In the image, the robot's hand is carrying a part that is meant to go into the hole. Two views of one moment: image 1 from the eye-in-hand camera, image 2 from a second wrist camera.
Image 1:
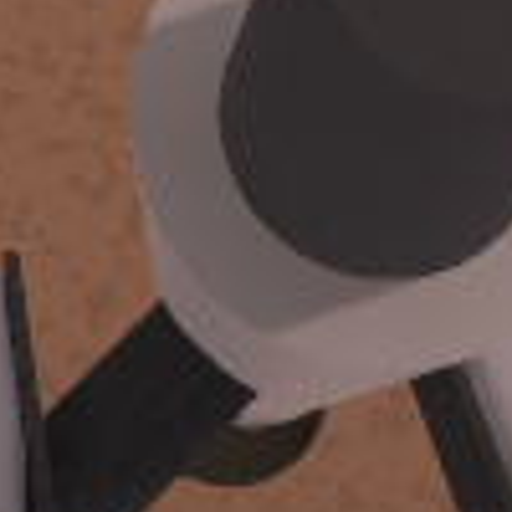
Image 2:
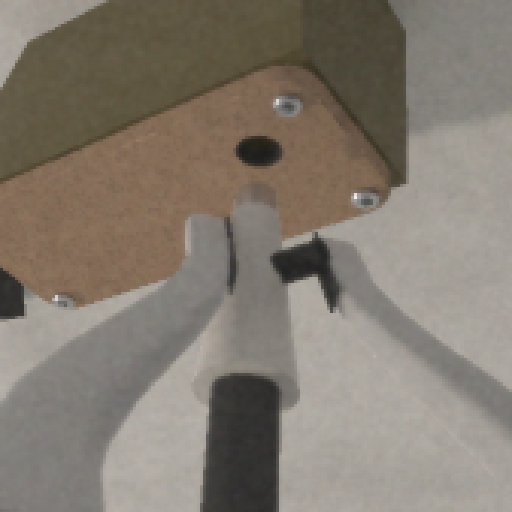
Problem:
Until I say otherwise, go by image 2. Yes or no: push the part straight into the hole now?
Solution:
Yes. It's lined up and straight, so push it straight in.
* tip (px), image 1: [253, 337]
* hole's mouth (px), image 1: [226, 383]
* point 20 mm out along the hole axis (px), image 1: [278, 294]
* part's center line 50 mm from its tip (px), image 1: [434, 29]
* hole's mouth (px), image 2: [259, 151]
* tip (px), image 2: [256, 195]
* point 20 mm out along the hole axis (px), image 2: [254, 235]
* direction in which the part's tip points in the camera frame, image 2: [0.10, -0.69, 0.72]
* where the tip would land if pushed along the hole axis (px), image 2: [259, 151]
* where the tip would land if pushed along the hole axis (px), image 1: [226, 383]

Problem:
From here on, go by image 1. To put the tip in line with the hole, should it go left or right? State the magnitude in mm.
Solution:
0.0 mm
